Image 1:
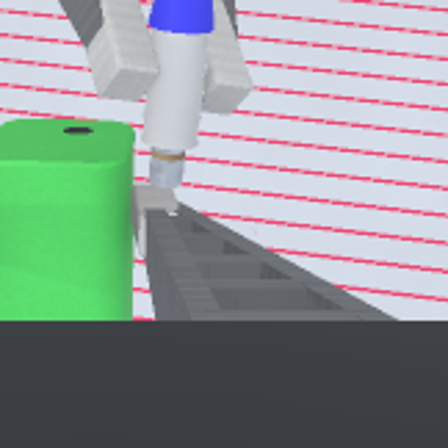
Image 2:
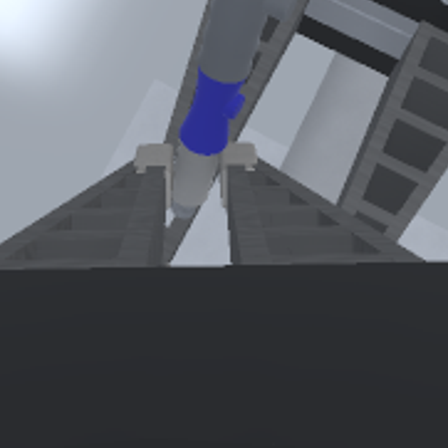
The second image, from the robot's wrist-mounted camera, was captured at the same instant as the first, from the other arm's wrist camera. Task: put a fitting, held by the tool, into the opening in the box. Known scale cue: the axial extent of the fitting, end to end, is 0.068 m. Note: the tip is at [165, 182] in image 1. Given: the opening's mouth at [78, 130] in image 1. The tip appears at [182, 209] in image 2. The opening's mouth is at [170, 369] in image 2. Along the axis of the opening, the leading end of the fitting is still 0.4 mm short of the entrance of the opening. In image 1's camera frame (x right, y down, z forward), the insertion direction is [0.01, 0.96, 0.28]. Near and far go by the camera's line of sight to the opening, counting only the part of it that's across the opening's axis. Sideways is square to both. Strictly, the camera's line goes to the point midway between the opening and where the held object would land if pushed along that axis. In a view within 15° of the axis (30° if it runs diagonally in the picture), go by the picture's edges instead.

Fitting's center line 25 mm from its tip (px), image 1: [182, 9]
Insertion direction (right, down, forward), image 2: [-0.23, 0.58, 0.78]
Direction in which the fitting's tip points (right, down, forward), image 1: [-0.06, 0.94, 0.35]
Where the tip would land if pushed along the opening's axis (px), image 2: [182, 210]
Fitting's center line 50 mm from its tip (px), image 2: [234, 26]
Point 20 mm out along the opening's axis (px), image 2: [194, 323]
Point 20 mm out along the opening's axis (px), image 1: [77, 13]

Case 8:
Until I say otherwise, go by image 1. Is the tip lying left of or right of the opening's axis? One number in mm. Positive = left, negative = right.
-13.6

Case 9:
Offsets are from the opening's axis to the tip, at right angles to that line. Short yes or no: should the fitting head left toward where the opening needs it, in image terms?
Yes

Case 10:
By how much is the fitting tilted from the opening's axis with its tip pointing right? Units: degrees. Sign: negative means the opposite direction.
-4
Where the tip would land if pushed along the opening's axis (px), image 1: [165, 185]
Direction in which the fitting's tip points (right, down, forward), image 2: [-0.19, 0.66, 0.73]

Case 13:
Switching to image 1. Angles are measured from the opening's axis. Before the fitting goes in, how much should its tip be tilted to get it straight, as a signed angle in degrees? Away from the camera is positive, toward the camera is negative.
-4°

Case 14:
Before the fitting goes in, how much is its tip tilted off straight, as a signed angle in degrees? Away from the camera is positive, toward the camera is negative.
+4°

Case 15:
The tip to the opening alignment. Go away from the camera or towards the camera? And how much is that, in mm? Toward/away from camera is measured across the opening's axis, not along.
Away, 30.6 mm

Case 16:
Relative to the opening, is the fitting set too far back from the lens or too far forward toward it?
Too far forward toward the lens, 30.6 mm.

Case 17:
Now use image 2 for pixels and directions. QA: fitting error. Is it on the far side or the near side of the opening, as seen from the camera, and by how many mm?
Far side, 31.9 mm

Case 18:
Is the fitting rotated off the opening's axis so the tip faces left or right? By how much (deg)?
Right, 4°

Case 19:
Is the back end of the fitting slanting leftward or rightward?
It slants leftward.
